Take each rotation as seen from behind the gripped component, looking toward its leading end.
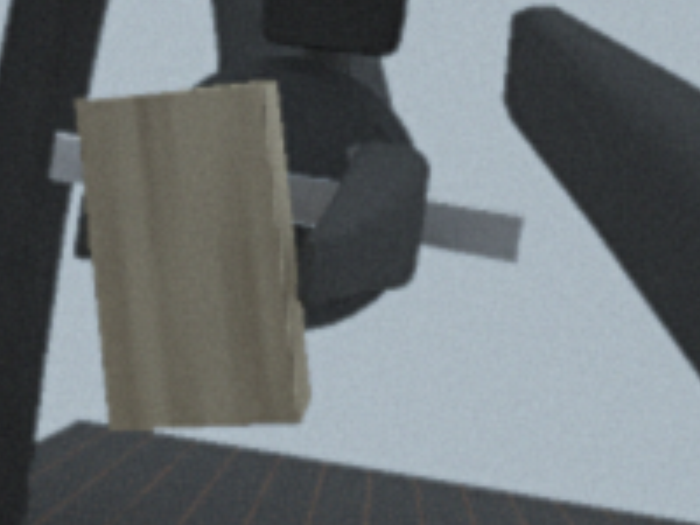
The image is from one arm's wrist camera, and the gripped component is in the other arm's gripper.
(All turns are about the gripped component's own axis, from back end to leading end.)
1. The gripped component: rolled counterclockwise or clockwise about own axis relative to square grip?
clockwise
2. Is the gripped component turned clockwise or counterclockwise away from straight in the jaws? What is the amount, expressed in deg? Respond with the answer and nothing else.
clockwise, 15°
